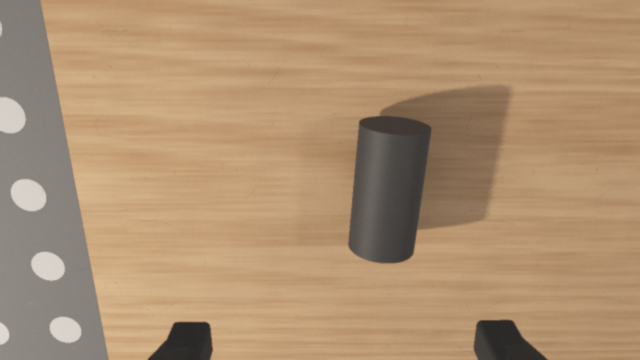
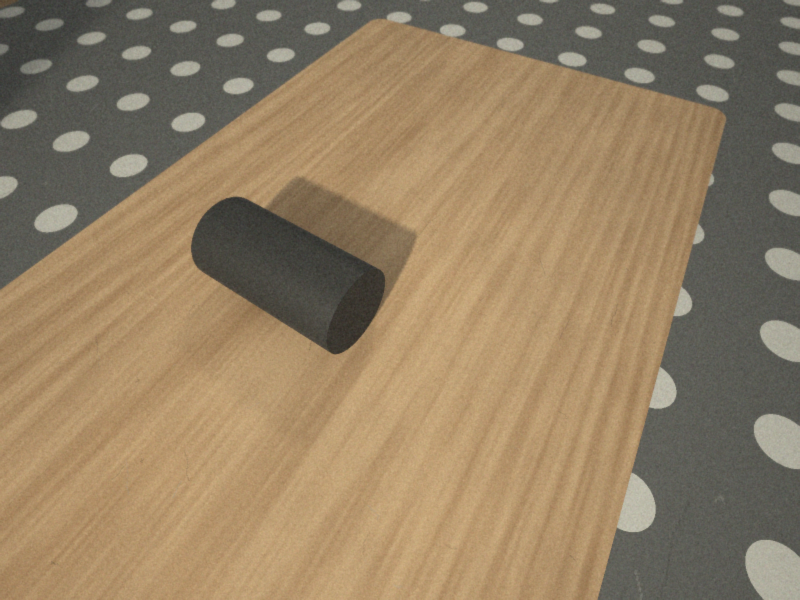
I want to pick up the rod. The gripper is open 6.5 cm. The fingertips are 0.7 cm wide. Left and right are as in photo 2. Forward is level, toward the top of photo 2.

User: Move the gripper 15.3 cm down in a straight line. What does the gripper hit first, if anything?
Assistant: The rod
